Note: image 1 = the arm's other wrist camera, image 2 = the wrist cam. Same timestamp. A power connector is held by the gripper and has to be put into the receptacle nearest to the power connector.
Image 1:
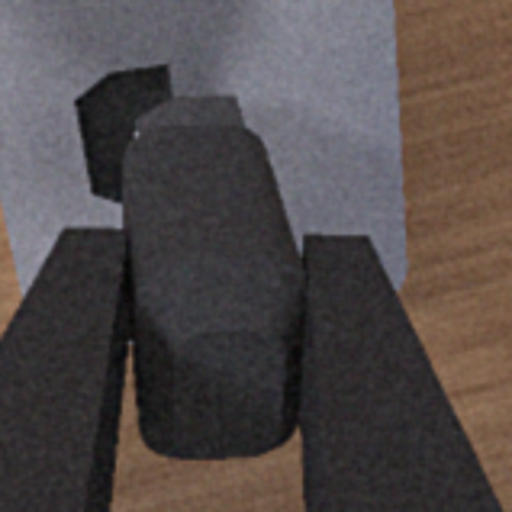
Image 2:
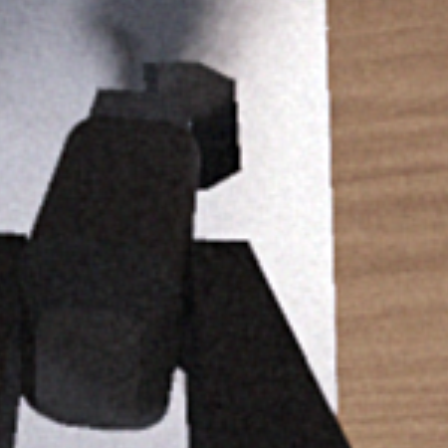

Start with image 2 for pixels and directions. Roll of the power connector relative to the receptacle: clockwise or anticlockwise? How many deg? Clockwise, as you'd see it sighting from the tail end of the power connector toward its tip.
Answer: Clockwise, 8°

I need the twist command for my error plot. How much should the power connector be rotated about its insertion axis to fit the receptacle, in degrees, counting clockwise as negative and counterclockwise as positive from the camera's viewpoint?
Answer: 8°

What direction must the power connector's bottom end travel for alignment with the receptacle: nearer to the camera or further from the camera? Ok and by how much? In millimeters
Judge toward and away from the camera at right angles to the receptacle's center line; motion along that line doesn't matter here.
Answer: Nearer, 1.7 mm

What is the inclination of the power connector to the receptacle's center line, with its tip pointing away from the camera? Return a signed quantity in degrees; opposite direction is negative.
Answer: 0
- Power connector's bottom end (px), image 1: x=184, y=167
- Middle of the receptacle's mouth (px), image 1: x=130, y=140
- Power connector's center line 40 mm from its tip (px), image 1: x=218, y=340
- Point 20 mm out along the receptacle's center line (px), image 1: x=139, y=211
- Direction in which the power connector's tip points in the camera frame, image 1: [-0.12, -0.46, 0.88]
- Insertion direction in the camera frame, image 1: [-0.12, -0.46, 0.88]
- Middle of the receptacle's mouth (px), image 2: x=194, y=127
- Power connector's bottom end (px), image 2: x=141, y=158
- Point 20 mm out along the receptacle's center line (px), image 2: x=181, y=193
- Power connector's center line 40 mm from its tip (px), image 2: x=100, y=318
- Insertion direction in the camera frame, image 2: [0.15, -0.47, 0.87]
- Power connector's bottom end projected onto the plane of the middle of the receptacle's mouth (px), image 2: x=149, y=127
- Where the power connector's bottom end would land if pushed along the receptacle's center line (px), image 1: x=178, y=134
